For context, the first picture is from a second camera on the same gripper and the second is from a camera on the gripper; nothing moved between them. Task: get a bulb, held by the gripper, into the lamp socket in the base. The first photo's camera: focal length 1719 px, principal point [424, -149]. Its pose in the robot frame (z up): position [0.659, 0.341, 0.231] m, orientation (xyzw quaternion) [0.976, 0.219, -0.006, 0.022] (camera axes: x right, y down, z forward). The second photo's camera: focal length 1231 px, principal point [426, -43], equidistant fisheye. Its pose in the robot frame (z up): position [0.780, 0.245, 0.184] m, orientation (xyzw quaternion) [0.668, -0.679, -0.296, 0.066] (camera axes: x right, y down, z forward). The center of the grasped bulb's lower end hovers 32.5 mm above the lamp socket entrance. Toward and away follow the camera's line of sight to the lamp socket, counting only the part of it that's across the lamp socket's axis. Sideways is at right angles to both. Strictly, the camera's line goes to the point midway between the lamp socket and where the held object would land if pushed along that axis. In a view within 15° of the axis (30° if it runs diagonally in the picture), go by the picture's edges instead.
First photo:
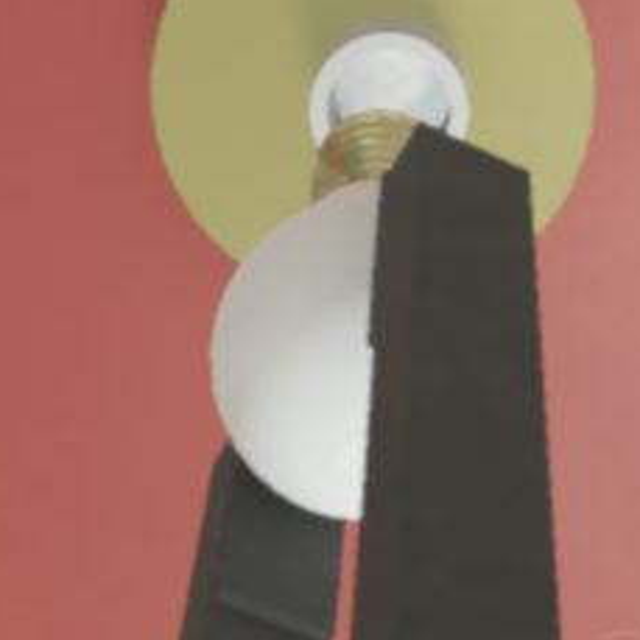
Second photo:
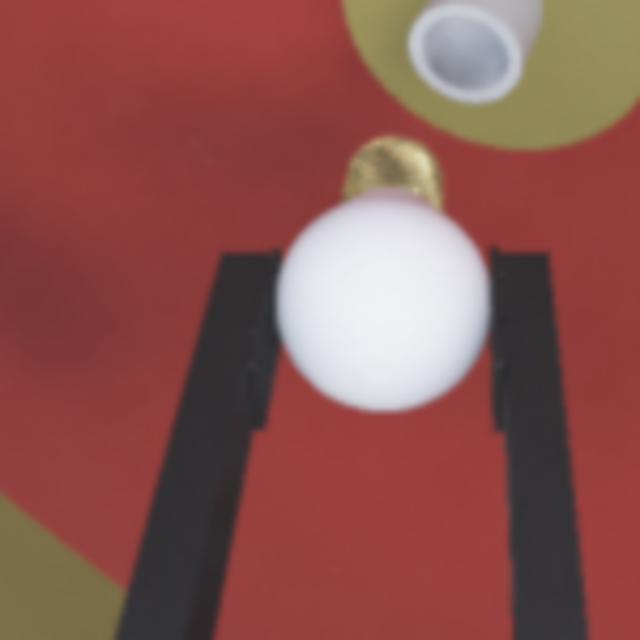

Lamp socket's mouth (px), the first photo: [388, 111]
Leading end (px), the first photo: [382, 165]
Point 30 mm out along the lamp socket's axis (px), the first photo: [376, 167]
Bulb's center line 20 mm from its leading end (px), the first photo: [372, 282]
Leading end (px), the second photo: [394, 176]
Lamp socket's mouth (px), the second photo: [465, 54]
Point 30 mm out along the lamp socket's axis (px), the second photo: [406, 168]
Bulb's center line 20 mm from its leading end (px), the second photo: [387, 256]
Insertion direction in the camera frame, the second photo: [0.31, -0.49, 0.82]
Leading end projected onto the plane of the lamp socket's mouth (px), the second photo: [459, 52]
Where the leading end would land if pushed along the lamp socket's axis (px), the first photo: [394, 105]

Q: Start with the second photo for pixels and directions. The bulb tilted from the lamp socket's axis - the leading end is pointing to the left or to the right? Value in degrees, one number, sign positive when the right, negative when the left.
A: -11.7

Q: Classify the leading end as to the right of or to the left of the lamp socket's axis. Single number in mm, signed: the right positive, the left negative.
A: -1

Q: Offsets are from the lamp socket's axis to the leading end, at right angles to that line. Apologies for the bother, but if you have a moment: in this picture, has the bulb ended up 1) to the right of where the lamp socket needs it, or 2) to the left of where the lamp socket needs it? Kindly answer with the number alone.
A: 2

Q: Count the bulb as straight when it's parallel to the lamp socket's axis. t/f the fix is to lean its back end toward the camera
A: false

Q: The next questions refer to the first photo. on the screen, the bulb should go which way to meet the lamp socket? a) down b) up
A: a
